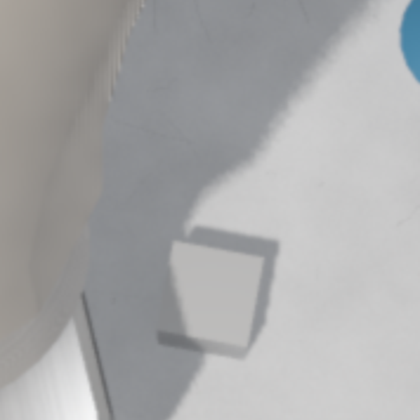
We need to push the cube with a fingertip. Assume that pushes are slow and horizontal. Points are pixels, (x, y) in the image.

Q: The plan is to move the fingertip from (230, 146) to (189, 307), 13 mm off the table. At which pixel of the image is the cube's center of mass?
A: (209, 302)

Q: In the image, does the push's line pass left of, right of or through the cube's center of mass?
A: Left of it

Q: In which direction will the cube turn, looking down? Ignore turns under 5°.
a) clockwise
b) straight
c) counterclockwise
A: c
